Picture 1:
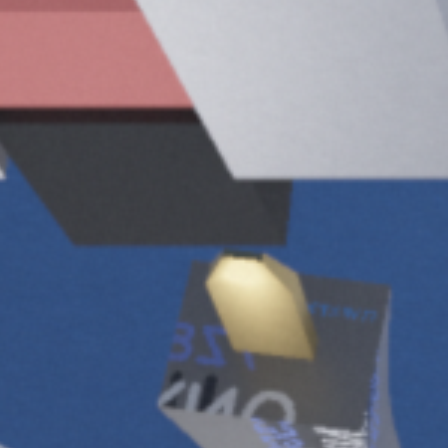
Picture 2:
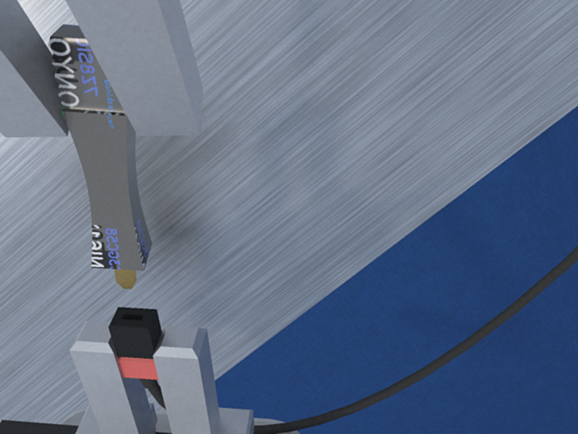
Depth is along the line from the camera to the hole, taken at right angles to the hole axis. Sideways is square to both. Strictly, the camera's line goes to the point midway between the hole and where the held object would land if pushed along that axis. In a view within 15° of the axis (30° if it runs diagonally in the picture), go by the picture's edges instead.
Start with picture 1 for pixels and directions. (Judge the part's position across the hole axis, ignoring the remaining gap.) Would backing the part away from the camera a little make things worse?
Yes
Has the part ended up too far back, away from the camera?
Yes
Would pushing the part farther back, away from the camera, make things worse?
Yes
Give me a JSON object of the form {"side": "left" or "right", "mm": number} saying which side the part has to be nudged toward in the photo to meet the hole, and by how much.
{"side": "left", "mm": 1}
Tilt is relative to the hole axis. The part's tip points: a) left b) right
b
